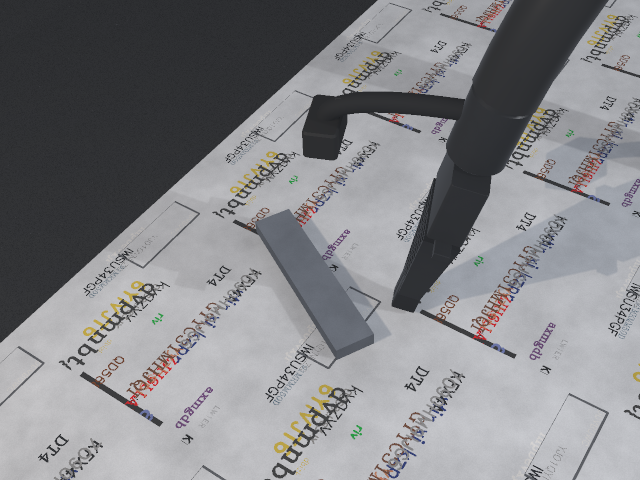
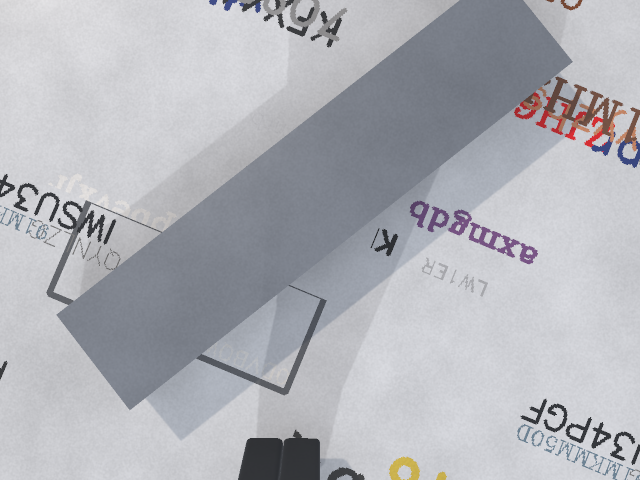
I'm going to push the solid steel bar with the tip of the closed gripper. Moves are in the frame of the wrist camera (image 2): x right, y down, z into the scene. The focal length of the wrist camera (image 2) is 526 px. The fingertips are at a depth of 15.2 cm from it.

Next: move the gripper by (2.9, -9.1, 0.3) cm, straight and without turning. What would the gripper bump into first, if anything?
The solid steel bar

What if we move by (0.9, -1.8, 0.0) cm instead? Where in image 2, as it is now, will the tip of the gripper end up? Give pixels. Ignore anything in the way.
(313, 406)
